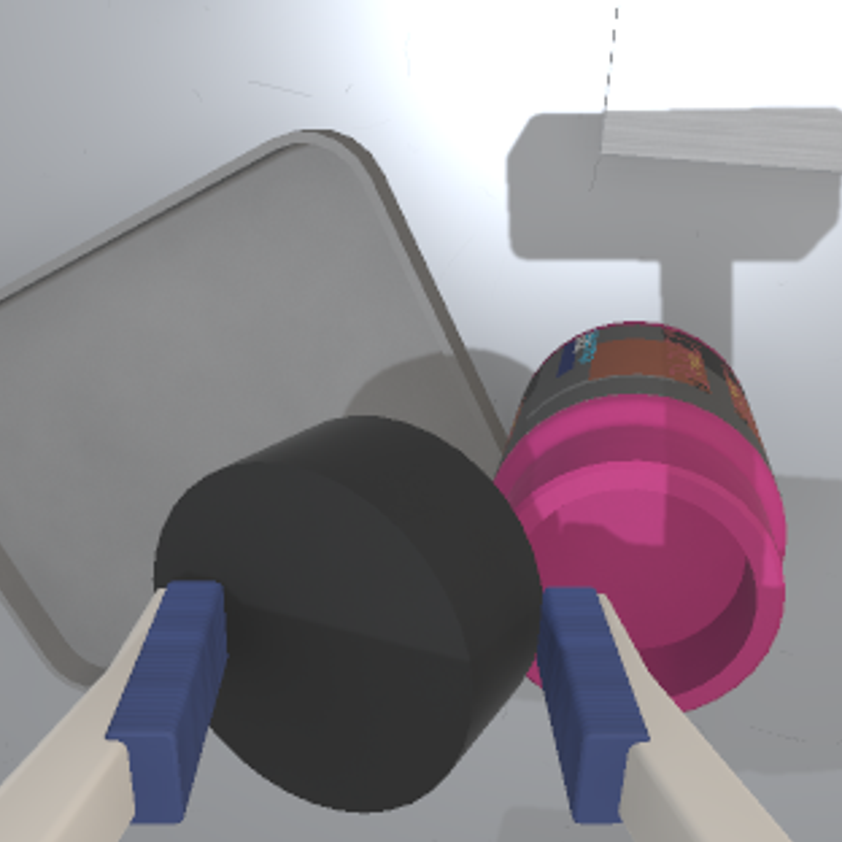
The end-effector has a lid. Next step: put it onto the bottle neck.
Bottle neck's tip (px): (629, 600)
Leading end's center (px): (387, 577)
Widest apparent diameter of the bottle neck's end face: 290 px
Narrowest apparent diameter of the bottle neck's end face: 247 px
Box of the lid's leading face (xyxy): [254, 415, 543, 725]
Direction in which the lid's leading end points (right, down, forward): [0.47, -0.32, 0.82]
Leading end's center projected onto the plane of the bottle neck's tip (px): (399, 554)
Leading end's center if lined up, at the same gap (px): (629, 626)
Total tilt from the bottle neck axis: 17.3°
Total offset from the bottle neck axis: 4.20 cm
